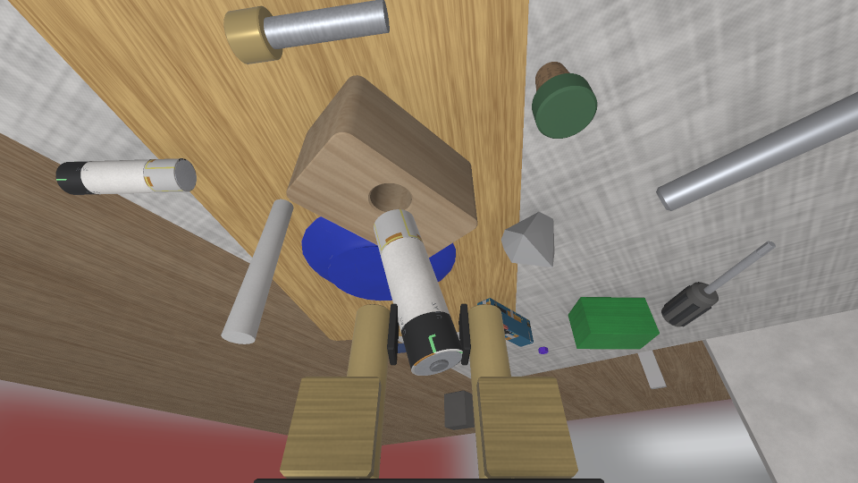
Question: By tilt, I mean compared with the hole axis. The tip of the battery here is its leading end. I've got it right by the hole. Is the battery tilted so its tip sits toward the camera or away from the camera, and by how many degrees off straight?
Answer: Tip away from the camera, 4.2°

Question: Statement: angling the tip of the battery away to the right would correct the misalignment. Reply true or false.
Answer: true

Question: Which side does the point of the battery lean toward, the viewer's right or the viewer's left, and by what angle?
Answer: The viewer's left, 16.0°

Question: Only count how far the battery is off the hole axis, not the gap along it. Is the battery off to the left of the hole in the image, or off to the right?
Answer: It's off to the right.
